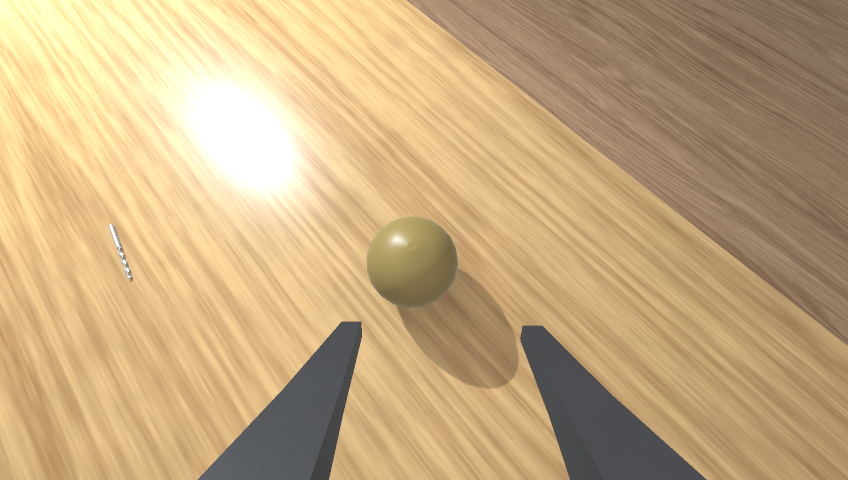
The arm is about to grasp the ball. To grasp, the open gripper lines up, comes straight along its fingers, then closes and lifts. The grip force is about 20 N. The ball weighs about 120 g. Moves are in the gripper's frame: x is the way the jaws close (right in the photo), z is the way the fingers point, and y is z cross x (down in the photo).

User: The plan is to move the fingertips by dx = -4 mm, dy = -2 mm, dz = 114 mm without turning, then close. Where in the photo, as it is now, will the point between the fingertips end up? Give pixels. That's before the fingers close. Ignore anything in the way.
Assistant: [428, 223]

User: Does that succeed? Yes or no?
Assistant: No

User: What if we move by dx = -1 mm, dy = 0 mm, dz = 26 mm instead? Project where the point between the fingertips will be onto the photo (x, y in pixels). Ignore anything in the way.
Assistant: [436, 293]

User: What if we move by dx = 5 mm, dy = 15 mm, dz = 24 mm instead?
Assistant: [448, 321]
